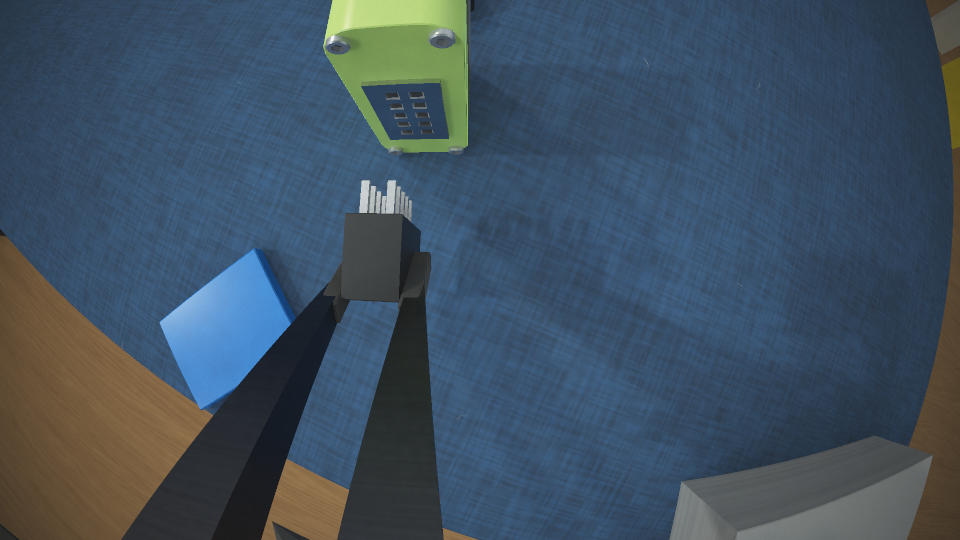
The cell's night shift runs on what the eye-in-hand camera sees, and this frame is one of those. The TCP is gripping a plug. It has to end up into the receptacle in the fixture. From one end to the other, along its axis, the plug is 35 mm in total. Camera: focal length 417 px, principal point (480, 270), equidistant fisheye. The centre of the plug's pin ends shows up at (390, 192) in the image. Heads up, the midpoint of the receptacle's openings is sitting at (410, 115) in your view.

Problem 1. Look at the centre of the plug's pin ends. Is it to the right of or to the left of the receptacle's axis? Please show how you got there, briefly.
Leading end at (390, 192), receptacle at (410, 115)
Gap along the axis ≈ 28.9 mm
Pushed straight in, it lands at (394, 113)
Its miss has a component of 16.4 px to the left
Scale that way ≈ 2.82 px/mm
Offset = 16.4 / 2.82 = 5.8 mm
Answer: left
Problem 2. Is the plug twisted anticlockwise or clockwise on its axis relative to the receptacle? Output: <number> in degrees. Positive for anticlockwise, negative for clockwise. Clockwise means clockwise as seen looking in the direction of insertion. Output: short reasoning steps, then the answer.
Across its leading end, its midline runs from (375, 192) to (405, 192)
Matched to the receptacle, that would run from (375, 192) to (405, 192)
So it's rolled about 0°
Answer: 0
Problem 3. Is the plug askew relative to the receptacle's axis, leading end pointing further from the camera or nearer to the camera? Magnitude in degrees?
2 degrees nearer
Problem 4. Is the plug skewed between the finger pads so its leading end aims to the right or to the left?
right
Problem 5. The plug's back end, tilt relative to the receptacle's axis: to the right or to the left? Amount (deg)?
1 degree left
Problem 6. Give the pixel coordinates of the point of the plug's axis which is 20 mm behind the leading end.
(386, 251)
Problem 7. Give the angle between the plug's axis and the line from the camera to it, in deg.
79
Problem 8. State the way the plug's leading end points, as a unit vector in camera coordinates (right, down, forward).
[0.04, -1.00, 0.02]
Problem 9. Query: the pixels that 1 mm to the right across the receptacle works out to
2.8
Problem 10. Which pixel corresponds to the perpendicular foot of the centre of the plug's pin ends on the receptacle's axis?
(407, 193)
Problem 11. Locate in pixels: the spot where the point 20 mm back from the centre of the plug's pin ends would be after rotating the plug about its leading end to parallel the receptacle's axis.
(387, 251)
